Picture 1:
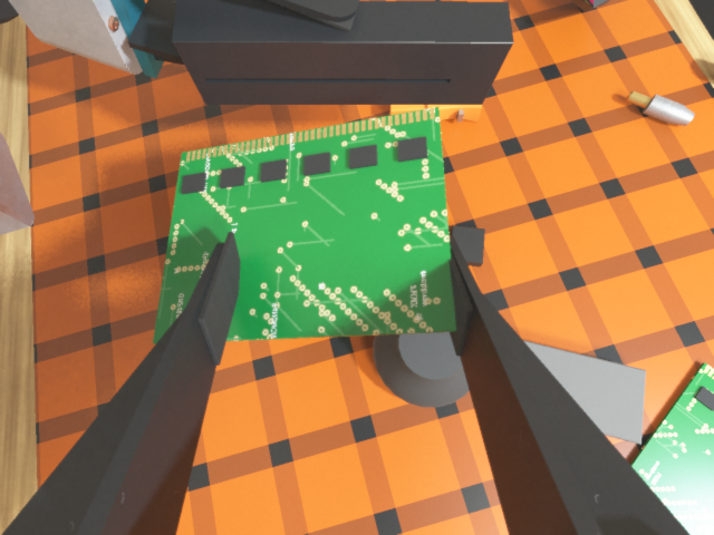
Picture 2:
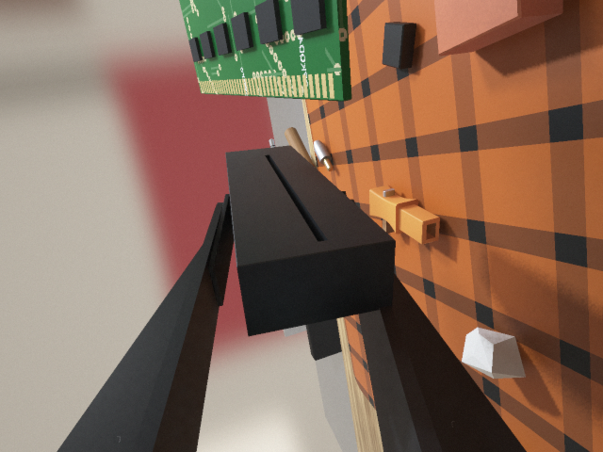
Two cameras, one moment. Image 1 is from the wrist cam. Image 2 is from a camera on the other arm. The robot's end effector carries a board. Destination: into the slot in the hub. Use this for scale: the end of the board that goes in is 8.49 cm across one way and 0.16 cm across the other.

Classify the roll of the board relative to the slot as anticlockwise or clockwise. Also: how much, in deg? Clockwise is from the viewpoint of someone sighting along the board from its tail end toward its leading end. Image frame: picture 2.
17 deg anticlockwise

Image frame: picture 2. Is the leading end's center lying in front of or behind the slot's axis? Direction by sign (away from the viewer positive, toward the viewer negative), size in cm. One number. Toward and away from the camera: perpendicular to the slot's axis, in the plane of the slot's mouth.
-0.95

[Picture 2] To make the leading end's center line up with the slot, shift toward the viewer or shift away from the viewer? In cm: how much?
0.95 cm away

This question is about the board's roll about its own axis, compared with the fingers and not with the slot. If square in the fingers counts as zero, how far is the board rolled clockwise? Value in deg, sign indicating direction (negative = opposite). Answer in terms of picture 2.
-17

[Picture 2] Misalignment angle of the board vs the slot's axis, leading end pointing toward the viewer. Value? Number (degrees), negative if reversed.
-2

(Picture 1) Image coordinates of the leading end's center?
(300, 132)

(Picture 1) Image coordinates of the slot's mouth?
(328, 80)

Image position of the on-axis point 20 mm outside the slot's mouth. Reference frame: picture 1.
(328, 131)

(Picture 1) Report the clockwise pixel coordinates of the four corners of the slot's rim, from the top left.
(209, 78), (446, 78), (444, 83), (211, 82)

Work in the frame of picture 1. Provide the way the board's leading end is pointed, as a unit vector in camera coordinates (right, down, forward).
[0.00, -0.95, 0.31]

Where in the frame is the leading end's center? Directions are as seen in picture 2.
(246, 95)

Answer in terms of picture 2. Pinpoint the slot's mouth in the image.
(284, 182)

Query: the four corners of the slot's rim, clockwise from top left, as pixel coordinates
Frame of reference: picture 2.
(265, 156), (270, 155), (325, 236), (315, 238)

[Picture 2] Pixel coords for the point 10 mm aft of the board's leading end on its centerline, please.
(238, 51)

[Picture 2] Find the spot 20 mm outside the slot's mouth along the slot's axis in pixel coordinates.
(279, 115)

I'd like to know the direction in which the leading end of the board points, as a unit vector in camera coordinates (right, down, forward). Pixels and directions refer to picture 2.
[0.12, 0.89, 0.44]

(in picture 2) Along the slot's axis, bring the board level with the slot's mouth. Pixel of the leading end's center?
(258, 194)

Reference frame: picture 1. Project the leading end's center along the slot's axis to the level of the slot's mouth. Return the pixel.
(301, 61)

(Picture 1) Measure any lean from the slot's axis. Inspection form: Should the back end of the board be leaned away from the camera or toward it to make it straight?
The back end should be leaned 4° away from the camera.

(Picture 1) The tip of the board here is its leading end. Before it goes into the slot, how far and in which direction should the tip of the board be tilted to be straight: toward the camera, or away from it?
4° toward the camera

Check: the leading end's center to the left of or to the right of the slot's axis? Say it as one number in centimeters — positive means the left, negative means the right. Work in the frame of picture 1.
0.92

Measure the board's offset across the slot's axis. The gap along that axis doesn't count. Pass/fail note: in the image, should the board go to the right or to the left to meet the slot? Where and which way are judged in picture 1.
To the right
